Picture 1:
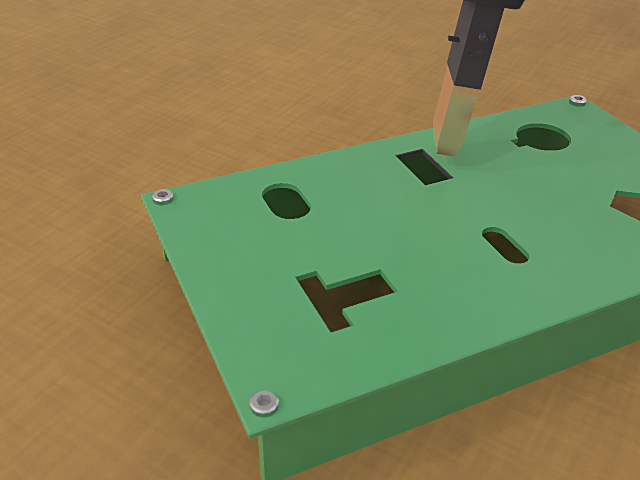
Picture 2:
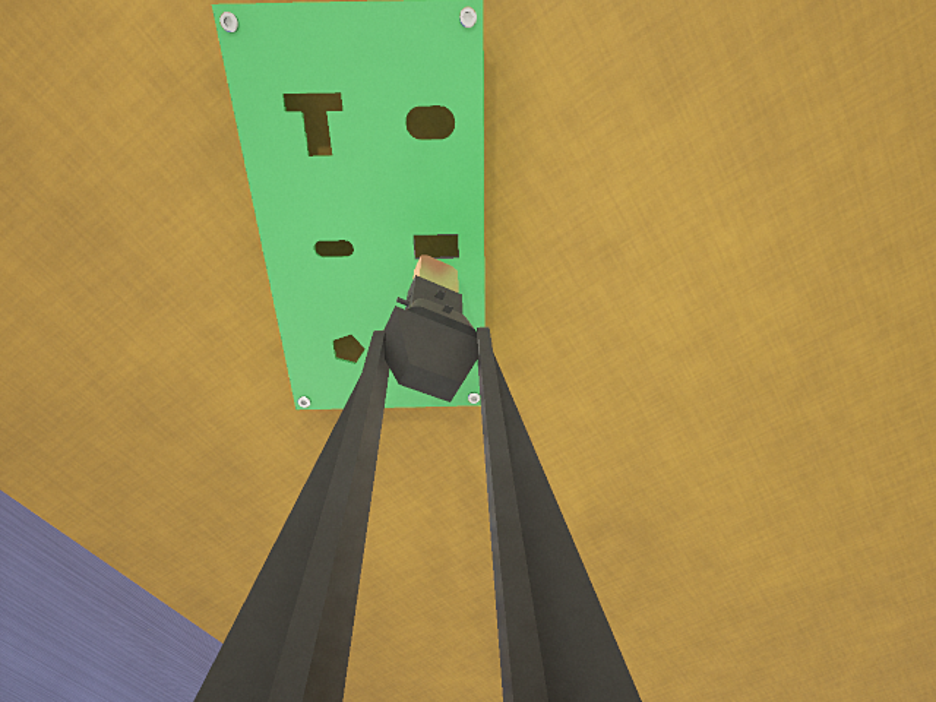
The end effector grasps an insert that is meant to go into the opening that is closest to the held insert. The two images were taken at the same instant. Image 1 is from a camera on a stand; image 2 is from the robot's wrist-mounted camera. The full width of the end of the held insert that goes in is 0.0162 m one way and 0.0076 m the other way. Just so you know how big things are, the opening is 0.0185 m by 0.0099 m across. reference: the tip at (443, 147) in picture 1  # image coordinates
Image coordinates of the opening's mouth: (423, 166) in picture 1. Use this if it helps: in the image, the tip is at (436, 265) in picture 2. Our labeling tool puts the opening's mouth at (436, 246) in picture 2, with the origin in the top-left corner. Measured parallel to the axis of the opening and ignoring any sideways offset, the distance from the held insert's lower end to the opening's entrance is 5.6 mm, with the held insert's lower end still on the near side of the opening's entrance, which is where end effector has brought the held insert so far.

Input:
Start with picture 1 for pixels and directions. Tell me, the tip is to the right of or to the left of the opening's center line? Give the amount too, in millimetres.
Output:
Right, 5.4 mm

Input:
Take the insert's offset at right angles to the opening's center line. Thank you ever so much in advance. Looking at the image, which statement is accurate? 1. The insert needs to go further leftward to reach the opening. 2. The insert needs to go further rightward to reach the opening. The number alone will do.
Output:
1

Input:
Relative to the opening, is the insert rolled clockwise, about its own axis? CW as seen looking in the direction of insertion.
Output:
Yes

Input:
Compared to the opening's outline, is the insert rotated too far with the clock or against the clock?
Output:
with

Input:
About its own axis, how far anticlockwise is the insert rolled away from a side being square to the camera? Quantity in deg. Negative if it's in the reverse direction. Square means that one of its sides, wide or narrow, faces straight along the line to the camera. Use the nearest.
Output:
+12.5

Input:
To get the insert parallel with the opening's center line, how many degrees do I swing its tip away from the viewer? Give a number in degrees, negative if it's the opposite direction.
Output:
+6.0

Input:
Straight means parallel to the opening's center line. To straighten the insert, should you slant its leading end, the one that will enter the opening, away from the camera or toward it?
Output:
away

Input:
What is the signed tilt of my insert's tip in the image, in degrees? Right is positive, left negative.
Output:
-6.8°

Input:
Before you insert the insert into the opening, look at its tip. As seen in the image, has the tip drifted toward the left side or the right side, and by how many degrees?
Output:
The left side, 6.8 degrees

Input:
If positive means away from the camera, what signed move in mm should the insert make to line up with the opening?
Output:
-3.8 mm

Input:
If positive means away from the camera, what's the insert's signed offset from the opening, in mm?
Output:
+3.8 mm

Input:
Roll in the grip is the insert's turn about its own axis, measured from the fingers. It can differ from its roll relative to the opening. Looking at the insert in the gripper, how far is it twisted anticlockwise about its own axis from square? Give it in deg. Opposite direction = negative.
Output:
-27.3

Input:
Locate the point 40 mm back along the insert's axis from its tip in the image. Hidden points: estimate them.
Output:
(477, 22)

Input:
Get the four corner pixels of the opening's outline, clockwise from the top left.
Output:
(396, 155), (422, 149), (452, 177), (425, 184)

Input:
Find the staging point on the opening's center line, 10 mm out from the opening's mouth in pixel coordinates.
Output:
(427, 139)

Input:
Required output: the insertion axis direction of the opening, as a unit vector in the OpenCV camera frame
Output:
[-0.02, 0.78, 0.62]

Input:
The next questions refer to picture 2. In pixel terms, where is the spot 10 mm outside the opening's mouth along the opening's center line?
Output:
(435, 253)

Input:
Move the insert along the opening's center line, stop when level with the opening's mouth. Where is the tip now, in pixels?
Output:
(436, 261)

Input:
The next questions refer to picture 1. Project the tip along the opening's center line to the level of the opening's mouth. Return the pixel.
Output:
(441, 162)

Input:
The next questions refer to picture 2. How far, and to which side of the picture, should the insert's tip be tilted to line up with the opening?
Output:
2.7° to the right

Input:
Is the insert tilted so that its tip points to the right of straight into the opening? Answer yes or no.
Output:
no
